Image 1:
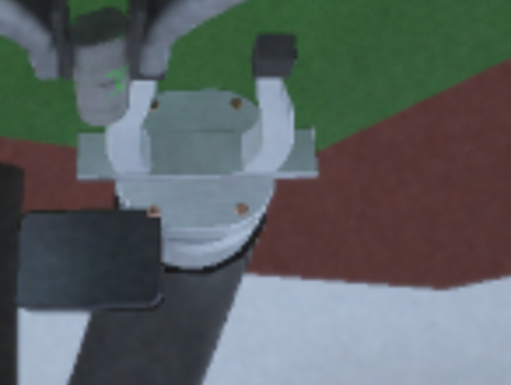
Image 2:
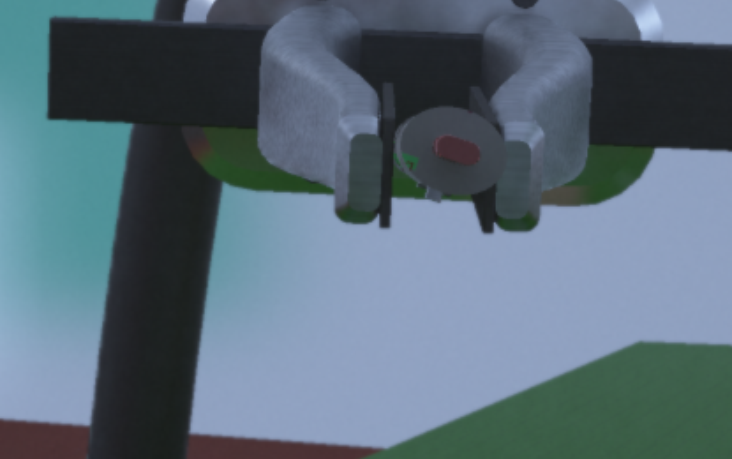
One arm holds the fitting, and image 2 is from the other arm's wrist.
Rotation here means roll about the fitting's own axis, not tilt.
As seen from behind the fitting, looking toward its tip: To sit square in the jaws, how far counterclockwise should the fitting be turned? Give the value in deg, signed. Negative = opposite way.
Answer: -15.6
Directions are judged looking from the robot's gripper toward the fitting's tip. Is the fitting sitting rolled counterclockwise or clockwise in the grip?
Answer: counterclockwise
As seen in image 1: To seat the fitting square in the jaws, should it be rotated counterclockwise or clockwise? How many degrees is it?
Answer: clockwise, 15.6°
